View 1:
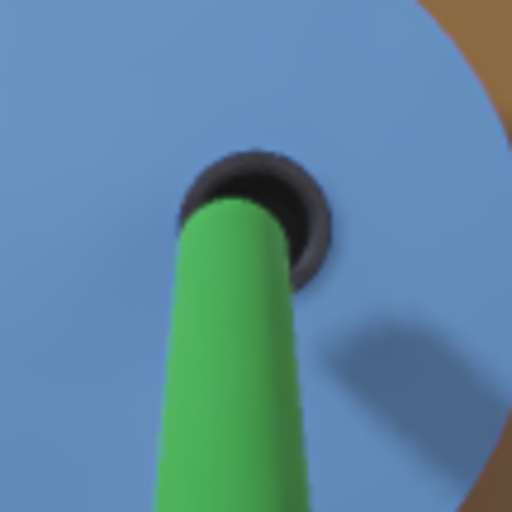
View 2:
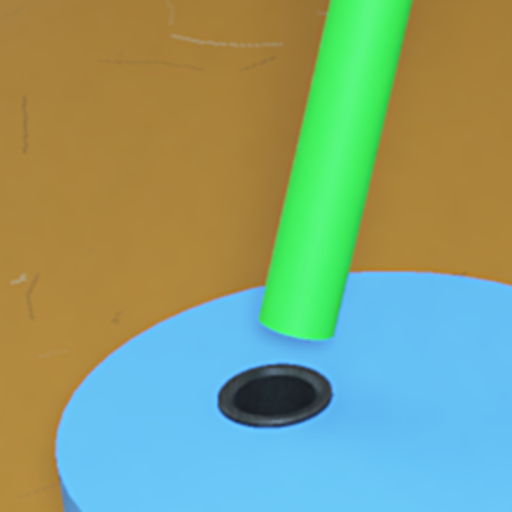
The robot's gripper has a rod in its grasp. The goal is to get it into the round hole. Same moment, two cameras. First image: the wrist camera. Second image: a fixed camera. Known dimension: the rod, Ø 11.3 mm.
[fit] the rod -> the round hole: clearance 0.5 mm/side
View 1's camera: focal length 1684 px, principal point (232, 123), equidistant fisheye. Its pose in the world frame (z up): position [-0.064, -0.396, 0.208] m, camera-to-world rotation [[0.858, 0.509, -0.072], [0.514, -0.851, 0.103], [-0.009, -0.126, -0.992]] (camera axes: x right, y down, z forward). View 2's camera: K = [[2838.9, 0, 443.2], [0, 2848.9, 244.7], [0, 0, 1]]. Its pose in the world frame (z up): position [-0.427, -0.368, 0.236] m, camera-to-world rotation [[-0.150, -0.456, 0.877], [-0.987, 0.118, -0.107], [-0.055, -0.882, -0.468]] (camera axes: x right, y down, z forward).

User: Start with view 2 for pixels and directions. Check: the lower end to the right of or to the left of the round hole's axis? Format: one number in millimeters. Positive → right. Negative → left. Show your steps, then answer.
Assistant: Lower end at (296, 326), round hole at (274, 391)
Gap along the axis ≈ 10.6 mm
Pushed straight in, it lands at (302, 389)
Its miss has a component of 27.9 px right
Scale that way ≈ 6.86 px/mm
Offset = 27.9 / 6.86 = 4.1 mm
Final answer: +4.1
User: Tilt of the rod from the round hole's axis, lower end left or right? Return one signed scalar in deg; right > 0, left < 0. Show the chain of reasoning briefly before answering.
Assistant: Lower end at (296, 326)
30 mm back along its center line: (342, 127)
If it were straight, that would be at (279, 138)
The difference has a component of 64.5 px right
At about 7.11 px/mm, that's 64.5 / 7.11 = 9.1 mm
Its rear end leans asin(9.1 / 30) = 18° that way, so its lower end points left
Final answer: -18
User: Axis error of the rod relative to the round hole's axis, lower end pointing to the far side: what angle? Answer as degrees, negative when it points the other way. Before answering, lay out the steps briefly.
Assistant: If it were straight, the rod would be seen about 61° from end-on
It's seen about 75° from end-on
Its rear end leans 75 - 61 = 14° to the far side, so its lower end points to the near side
Final answer: -14
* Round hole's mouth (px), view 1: (255, 226)
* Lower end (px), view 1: (232, 251)
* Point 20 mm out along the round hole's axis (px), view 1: (256, 213)
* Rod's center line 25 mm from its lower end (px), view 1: (232, 342)
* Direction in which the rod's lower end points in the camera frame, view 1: [0.00, -0.25, 0.97]
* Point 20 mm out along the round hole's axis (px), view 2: (262, 270)
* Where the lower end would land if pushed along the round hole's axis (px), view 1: (233, 256)
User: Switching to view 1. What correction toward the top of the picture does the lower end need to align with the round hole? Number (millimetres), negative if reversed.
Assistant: +3.3
